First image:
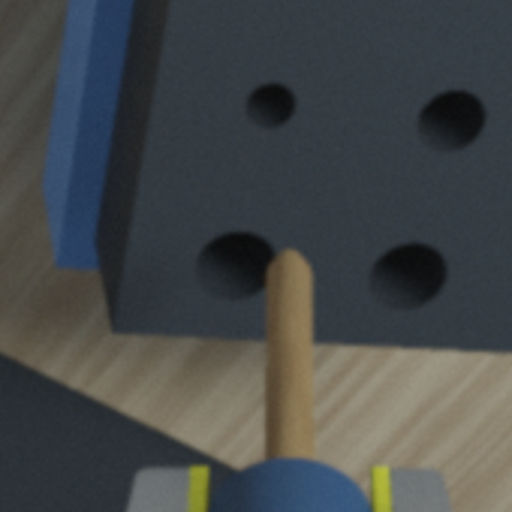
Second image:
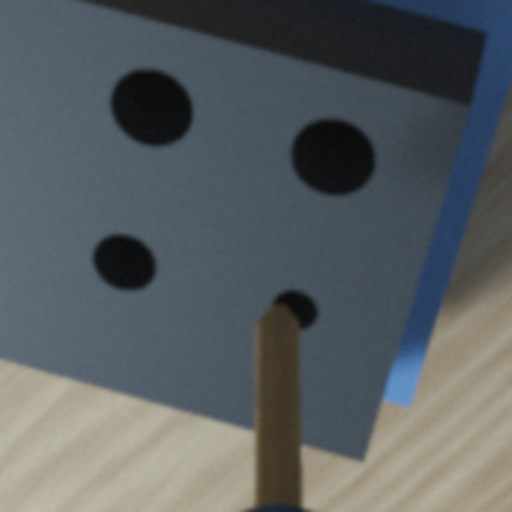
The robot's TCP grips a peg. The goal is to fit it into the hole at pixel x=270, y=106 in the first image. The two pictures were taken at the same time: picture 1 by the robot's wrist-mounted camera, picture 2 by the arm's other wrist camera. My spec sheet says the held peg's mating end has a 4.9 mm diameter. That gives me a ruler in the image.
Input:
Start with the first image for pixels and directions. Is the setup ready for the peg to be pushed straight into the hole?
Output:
No. Swing the peg's tail end 10° right and 4° away from the camera, pivoting on its tip. Move the peg 4.0 mm right and 9.5 mm toward the camera. Then guide it straight in.
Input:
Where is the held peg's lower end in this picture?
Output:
(289, 259)
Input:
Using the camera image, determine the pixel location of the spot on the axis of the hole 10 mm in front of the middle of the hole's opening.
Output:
(286, 148)
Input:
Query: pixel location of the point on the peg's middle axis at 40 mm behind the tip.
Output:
(289, 493)
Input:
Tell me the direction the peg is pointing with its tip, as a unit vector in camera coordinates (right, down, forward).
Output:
[0.02, -0.58, 0.82]
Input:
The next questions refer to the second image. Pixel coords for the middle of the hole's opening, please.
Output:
(294, 310)
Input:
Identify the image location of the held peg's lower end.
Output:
(277, 314)
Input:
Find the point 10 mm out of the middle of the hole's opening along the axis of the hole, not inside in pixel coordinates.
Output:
(279, 353)
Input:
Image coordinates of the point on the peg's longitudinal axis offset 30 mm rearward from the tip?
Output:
(278, 476)
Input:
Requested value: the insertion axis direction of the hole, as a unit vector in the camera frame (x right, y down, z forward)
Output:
[0.21, -0.56, 0.80]
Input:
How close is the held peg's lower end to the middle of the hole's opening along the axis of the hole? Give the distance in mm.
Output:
17.0 mm
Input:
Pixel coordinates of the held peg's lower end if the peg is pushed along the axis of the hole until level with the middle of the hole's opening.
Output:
(304, 241)
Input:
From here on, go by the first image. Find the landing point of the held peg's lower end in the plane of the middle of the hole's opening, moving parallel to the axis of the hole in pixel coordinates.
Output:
(261, 182)
